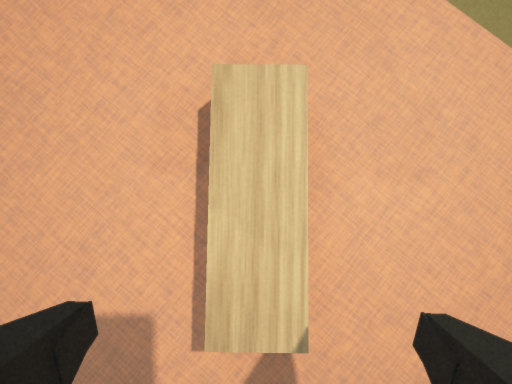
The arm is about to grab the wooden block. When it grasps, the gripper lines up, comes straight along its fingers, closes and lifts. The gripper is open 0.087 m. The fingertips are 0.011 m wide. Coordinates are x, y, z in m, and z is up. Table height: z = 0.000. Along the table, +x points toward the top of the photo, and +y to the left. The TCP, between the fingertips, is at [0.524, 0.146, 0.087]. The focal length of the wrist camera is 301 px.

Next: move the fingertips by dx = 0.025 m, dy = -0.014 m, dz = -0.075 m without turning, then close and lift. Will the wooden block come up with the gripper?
Yes.

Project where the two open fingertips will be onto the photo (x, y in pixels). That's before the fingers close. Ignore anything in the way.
[200, 222] and [365, 227]

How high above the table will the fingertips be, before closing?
0.012 m
